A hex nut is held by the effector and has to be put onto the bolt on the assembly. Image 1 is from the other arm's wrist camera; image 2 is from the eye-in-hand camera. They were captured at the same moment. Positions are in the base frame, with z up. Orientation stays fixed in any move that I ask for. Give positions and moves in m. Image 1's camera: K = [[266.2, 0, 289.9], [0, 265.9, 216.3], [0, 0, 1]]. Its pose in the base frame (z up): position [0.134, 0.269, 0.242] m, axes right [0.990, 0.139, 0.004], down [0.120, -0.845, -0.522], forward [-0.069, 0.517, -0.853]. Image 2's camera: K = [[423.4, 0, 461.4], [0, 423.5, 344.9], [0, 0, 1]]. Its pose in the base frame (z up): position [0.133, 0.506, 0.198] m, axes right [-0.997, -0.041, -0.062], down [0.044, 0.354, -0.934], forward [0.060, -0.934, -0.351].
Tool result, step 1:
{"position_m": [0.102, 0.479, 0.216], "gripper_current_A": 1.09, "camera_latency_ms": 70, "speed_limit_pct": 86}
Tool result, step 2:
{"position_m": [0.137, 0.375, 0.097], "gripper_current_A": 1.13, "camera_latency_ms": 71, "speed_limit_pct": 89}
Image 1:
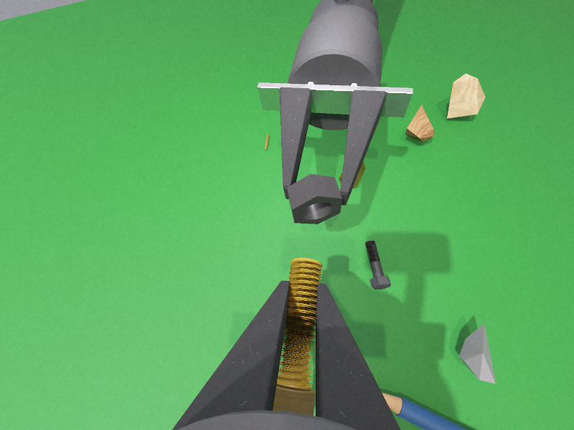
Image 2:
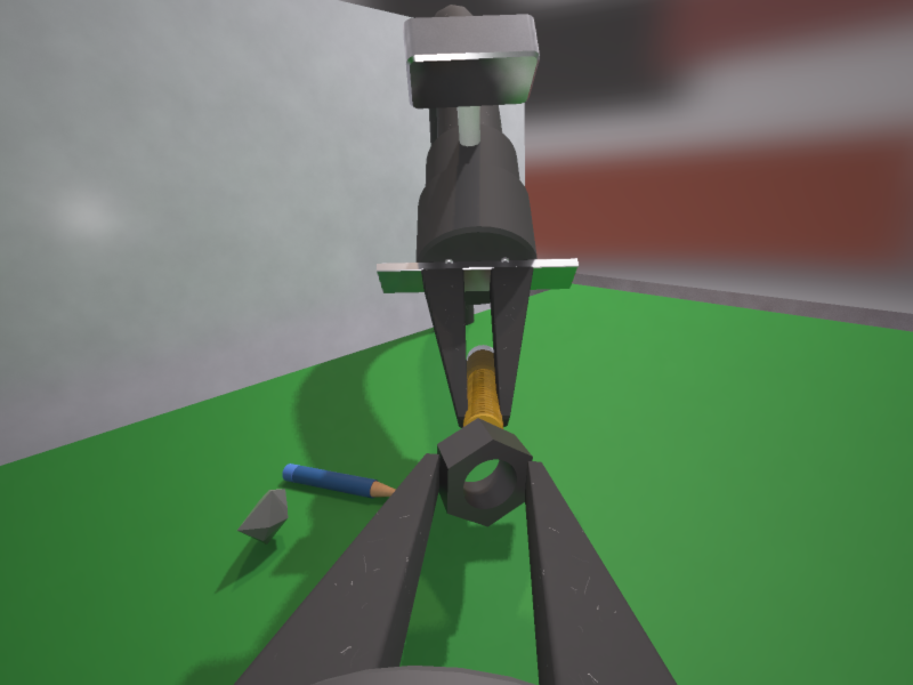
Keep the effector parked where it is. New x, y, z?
[0.137, 0.375, 0.097]
